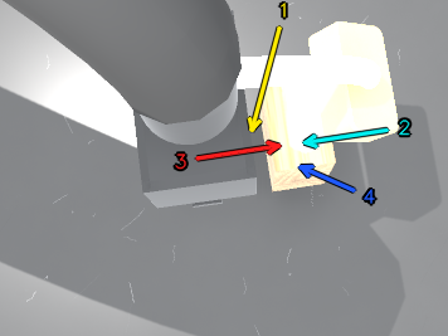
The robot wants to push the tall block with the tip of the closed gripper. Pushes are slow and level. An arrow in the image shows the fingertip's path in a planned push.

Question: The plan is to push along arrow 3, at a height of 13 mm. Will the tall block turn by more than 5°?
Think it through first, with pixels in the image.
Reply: The push goes from (197, 158) to (278, 146).
In the image, it goes mostly right.
The center of mass is at (294, 134). Projected to the push's height, it's at (292, 143).
The push's line passes through the center of mass.
Pushing right, through the center of mass, slides it with almost no turn.
Answer: No.
